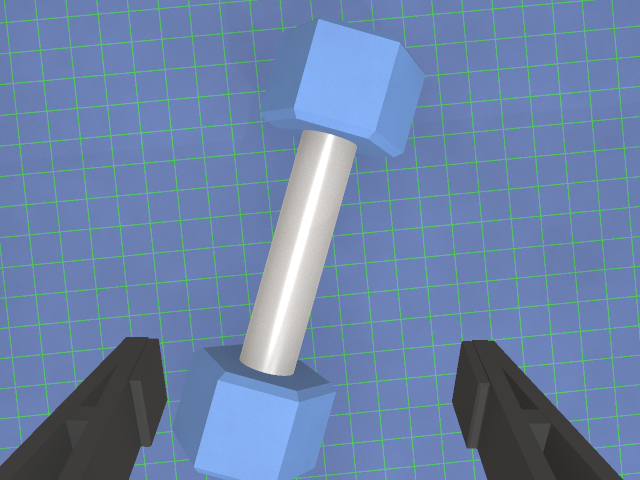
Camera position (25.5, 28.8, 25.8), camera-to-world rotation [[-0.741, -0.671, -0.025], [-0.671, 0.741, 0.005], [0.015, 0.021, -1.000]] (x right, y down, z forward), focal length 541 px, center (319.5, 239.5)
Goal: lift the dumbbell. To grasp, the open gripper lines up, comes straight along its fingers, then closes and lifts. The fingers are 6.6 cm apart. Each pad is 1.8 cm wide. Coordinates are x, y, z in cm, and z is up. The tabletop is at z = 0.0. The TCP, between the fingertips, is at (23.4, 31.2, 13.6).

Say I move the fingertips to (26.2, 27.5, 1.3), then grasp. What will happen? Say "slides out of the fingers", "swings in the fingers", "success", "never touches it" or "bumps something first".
swings in the fingers

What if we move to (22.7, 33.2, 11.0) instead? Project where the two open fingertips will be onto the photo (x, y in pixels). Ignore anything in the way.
(161, 413) and (401, 415)

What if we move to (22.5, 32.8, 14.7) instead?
(131, 466) and (450, 468)

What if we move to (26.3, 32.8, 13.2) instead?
(31, 330) and (315, 333)

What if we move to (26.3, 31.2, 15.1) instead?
(31, 290) and (368, 294)

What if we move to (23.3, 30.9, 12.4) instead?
(189, 348) and (453, 350)

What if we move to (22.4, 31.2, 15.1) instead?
(182, 422) and (513, 424)

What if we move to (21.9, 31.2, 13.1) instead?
(217, 406) and (497, 408)
